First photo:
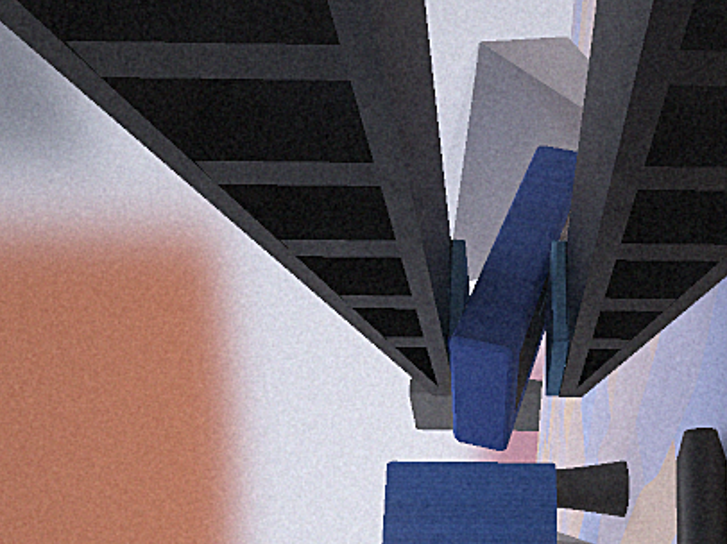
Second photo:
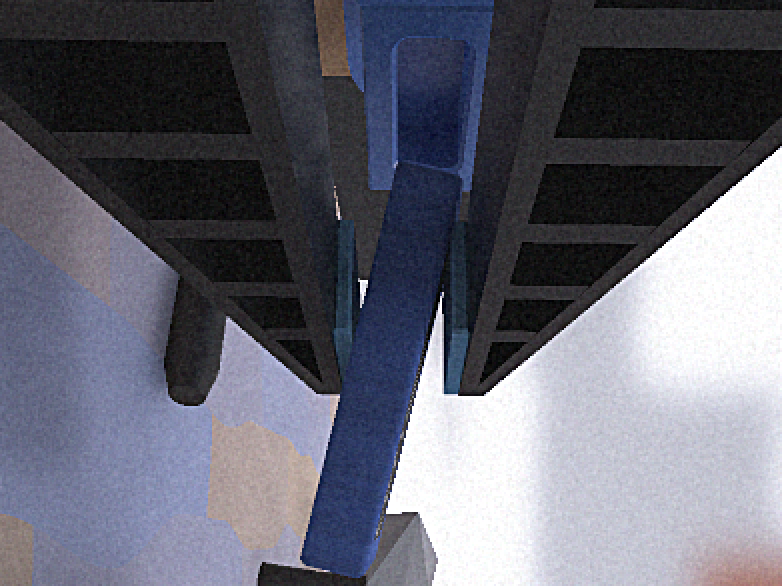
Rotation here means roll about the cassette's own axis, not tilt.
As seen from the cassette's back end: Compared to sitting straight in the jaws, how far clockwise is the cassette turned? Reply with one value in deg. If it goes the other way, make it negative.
-2
